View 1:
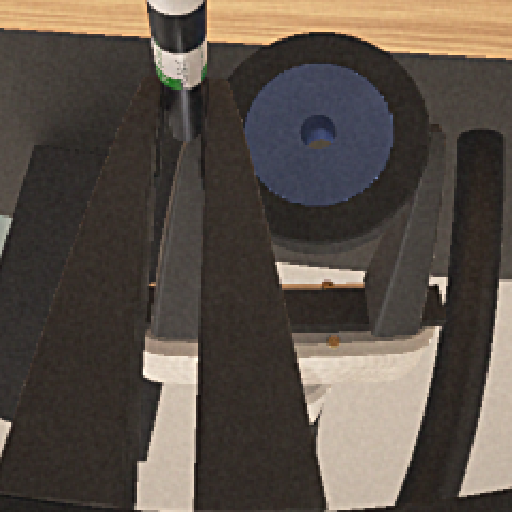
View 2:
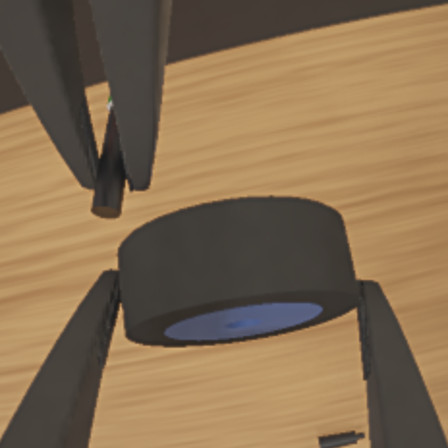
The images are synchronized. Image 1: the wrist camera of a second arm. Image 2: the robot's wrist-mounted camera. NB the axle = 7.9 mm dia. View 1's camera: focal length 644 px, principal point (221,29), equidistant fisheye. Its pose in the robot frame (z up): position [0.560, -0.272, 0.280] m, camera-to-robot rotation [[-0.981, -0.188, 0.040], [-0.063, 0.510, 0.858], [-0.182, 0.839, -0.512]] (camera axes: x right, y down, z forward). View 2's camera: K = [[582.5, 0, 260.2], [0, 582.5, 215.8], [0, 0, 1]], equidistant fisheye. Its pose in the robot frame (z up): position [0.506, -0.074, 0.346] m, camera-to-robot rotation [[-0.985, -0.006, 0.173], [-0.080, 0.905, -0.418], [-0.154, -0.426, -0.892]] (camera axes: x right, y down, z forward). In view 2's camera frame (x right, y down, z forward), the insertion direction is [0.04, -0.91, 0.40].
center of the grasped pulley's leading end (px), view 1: (318,131)
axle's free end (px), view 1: (186,125)
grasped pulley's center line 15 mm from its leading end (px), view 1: (320,148)
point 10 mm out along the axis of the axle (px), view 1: (187,140)
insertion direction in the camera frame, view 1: [0.02, -0.49, -0.87]
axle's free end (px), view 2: (105,212)
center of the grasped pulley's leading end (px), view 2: (231,241)
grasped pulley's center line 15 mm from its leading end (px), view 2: (240,300)
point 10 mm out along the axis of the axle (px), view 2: (100,250)
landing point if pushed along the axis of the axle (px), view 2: (232,220)
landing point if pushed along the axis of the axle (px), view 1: (321,123)

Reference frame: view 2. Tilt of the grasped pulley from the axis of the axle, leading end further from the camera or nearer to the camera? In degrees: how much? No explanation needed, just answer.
1° nearer

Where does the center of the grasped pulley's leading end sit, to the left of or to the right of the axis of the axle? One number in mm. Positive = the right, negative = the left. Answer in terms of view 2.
32

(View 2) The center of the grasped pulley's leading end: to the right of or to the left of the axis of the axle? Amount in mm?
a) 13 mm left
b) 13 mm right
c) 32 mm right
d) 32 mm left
c

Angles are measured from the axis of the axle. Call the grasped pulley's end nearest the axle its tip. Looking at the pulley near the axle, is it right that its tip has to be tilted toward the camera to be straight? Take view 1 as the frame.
No

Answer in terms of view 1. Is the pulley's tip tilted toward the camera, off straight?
Yes.
